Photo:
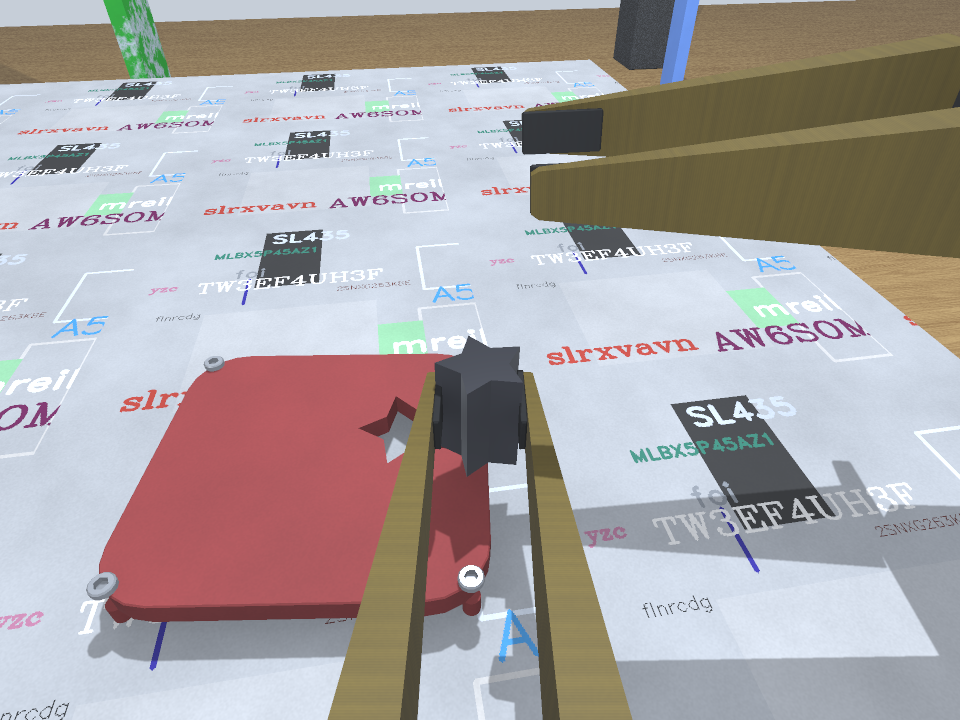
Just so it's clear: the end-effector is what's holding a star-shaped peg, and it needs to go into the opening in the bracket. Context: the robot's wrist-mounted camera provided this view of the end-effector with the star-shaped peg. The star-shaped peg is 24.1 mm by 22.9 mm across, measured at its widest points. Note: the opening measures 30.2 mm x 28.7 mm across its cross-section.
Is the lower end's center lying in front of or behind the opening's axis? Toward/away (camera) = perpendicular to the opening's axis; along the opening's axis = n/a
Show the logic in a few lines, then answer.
Lower end at [480, 445], opening at [406, 427]
Gap along the axis ≈ 8.9 mm
Pushed straight in, it lands at [480, 464]
Its miss has a component of 42.4 px toward the viewer
Scale that way ≈ 2.36 px/mm
Offset = 42.4 / 2.36 = 18.0 mm
Answer: in front
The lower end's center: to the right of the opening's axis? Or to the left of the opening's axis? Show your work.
Lower end at [480, 445], opening at [406, 427]
Gap along the axis ≈ 8.9 mm
Pushed straight in, it lands at [480, 464]
Its miss has a component of 71.3 px to the right
Scale that way ≈ 3.17 px/mm
Offset = 71.3 / 3.17 = 22.5 mm
Answer: right
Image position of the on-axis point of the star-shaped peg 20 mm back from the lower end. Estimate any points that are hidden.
[481, 395]
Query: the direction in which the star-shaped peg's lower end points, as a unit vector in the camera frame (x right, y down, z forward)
[-0.02, 0.77, 0.64]
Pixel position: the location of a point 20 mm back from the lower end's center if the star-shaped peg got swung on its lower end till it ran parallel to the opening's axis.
[480, 395]
